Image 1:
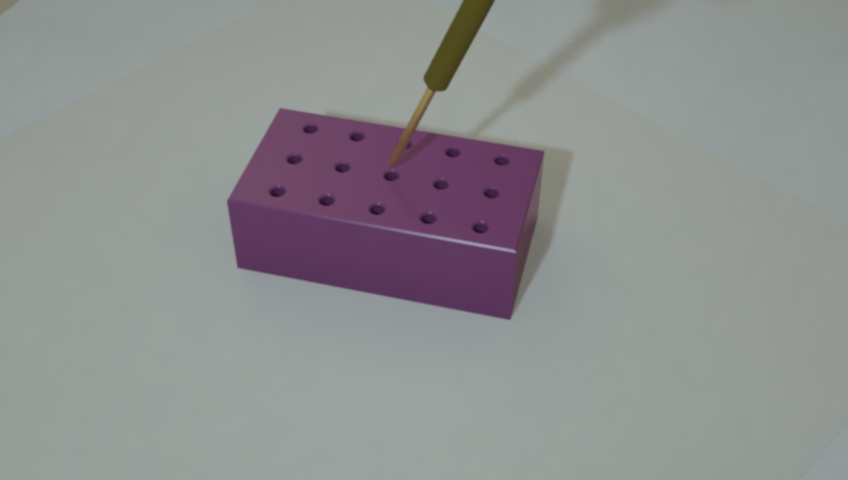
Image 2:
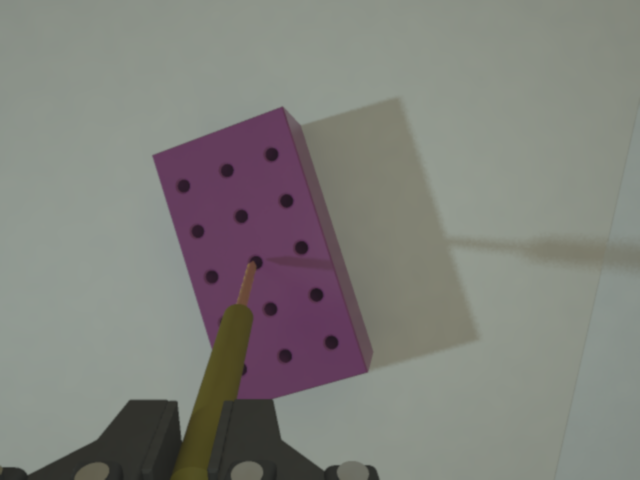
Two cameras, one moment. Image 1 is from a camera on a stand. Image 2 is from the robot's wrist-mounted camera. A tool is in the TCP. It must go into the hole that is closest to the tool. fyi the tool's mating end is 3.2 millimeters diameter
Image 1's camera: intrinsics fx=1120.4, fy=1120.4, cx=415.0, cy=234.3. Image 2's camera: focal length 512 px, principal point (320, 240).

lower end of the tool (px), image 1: (389, 167)
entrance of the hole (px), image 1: (391, 175)
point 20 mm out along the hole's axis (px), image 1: (390, 128)
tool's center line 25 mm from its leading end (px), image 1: (417, 115)
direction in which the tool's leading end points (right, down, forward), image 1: [-0.38, 0.64, 0.67]
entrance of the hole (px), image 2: (255, 262)
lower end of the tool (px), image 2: (253, 261)
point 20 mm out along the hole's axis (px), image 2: (237, 265)
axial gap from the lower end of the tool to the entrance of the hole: 3.1 mm
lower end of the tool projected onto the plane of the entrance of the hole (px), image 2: (255, 261)
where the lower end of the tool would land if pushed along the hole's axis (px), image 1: (390, 174)
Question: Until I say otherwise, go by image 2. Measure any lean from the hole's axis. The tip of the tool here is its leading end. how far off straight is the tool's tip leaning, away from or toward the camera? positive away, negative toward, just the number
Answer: +6°
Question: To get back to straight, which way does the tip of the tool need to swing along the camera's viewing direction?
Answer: Toward the camera
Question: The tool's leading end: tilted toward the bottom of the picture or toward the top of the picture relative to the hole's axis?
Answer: up
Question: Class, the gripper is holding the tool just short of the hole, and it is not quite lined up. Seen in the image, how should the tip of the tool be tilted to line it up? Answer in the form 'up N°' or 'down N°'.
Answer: down 21°
